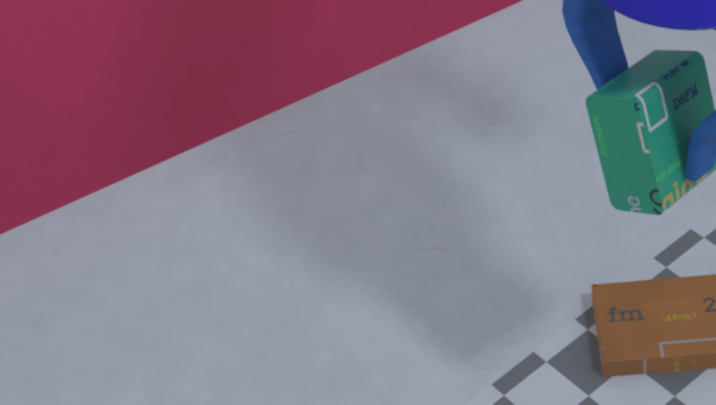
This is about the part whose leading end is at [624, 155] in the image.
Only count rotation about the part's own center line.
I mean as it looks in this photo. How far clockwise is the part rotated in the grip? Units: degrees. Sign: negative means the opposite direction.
-22
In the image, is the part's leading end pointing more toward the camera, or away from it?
Toward
